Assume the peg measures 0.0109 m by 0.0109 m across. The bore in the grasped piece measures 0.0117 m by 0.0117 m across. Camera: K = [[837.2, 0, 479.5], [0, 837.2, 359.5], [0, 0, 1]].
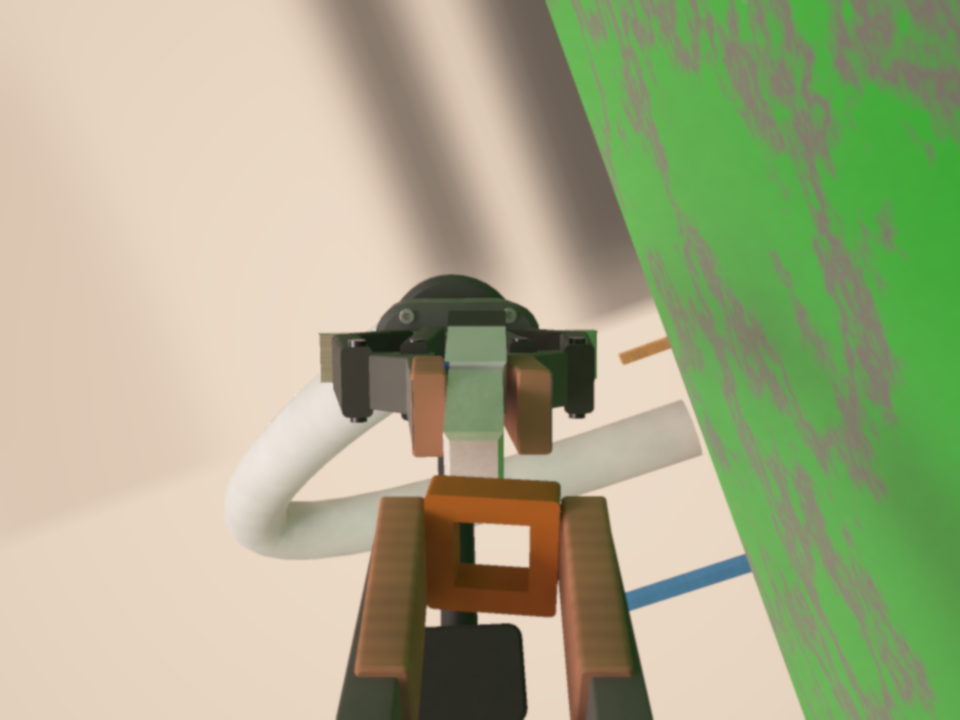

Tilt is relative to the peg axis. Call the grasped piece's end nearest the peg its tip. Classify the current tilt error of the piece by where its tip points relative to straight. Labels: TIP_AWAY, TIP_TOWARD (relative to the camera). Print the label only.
TIP_AWAY
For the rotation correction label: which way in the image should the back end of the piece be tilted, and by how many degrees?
Right, 6.2°
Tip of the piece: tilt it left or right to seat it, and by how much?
Left by 6.2°
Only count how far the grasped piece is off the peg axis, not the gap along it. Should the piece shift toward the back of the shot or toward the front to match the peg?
Toward the front
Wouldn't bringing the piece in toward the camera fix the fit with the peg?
Yes
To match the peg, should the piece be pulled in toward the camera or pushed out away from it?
Pulled in
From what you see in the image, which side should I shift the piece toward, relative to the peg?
The left
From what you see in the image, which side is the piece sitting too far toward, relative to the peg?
The right
